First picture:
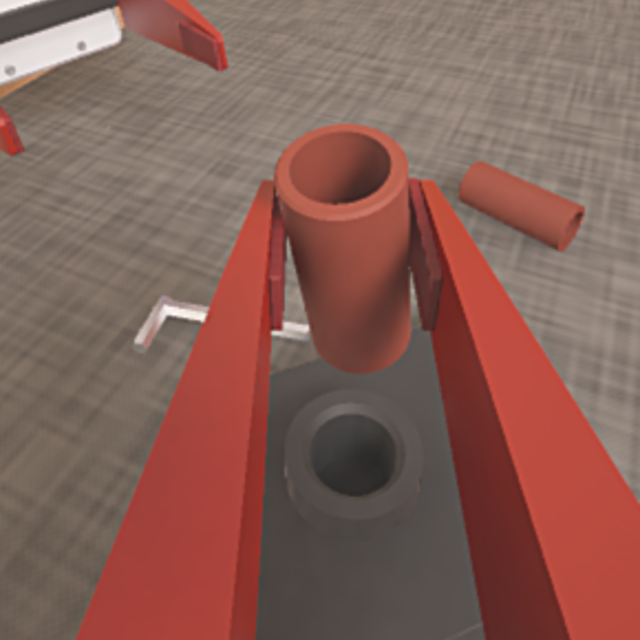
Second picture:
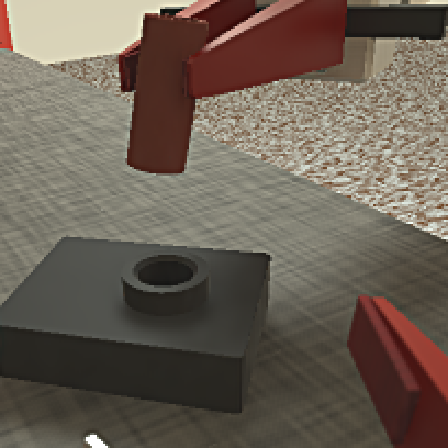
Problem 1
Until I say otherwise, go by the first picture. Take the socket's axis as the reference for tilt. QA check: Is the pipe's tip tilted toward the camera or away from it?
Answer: The tip is tilted 10.4° away from the camera.
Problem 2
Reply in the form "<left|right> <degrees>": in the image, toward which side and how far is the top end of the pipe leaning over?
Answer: left 5.0
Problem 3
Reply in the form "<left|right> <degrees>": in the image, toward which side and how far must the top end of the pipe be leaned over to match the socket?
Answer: right 5.0
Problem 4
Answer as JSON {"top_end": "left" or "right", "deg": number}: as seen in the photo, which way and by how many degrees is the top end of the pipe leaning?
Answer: {"top_end": "left", "deg": 5.0}
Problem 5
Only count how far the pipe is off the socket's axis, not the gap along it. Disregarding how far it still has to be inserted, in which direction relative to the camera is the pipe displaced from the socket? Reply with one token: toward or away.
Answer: away
